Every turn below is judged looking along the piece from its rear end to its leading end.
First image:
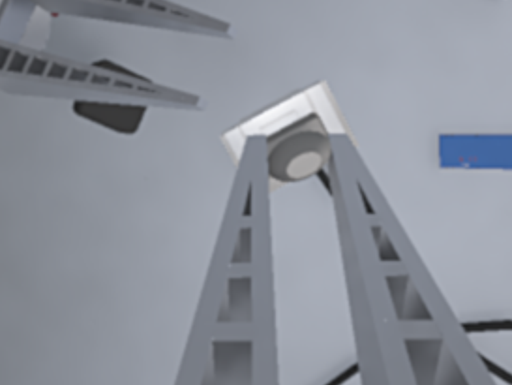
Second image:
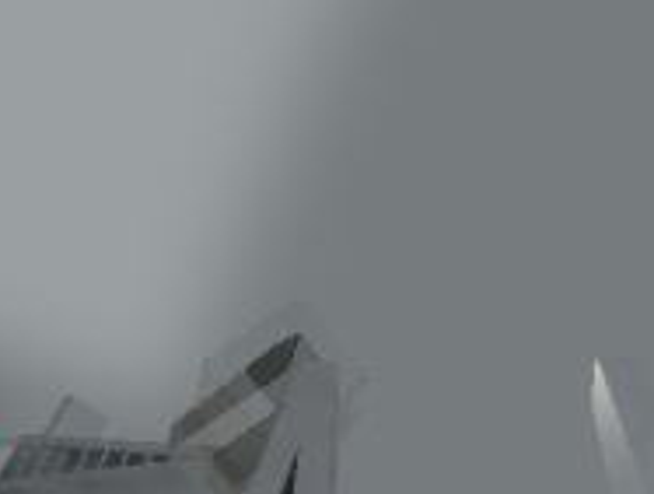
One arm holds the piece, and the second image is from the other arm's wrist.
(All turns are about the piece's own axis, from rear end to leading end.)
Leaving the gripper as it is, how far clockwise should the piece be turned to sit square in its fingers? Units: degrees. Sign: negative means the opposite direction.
27
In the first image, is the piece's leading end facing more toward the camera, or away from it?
away
